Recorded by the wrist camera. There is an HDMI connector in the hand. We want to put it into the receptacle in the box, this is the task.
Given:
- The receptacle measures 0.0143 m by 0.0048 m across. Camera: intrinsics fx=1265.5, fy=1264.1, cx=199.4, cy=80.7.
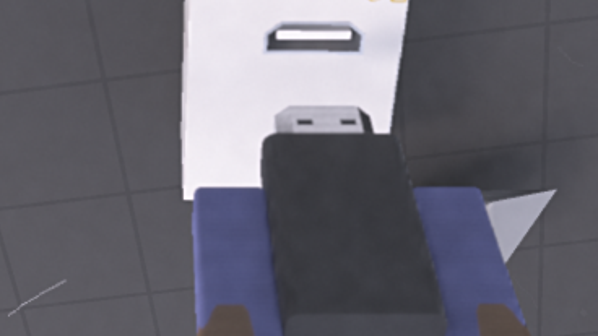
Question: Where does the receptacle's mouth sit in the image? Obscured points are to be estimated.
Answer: [314, 37]
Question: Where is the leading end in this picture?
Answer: [321, 117]
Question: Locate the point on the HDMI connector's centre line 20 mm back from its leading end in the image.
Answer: [338, 206]
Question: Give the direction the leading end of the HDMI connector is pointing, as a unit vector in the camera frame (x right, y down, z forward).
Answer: [-0.03, -0.56, 0.83]
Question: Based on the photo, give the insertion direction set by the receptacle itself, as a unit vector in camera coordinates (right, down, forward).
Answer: [-0.03, -0.56, 0.83]
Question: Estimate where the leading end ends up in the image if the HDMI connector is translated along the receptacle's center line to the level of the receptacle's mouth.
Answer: [311, 65]
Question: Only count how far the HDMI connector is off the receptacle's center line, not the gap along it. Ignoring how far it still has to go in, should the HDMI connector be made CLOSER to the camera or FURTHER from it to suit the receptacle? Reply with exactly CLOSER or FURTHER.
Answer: CLOSER
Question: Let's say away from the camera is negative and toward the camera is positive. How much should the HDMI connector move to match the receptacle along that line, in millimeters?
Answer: +4.9 mm
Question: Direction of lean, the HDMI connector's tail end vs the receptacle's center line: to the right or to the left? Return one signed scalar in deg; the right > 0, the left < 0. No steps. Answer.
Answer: 0
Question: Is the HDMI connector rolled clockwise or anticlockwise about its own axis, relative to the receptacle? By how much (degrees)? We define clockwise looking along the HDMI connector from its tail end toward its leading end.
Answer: 0 degrees
